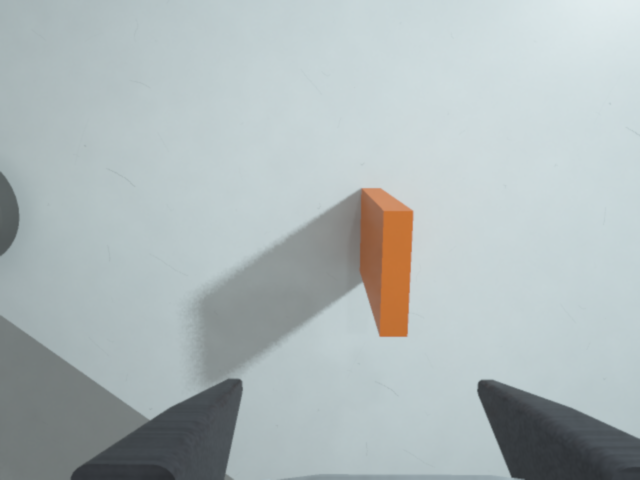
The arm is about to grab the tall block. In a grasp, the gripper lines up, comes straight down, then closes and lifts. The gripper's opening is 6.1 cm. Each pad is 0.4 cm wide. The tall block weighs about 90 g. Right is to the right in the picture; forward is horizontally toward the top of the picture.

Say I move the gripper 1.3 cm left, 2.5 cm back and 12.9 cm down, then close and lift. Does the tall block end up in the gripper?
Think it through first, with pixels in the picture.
Open fingertips: [264, 299] and [369, 299]
Their height above the table: 7.8 cm
Way in: a finger hits the tall block at [382, 327].
Answer: No.

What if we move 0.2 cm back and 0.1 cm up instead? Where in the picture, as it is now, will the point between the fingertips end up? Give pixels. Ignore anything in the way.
[360, 395]

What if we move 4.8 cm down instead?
[348, 313]
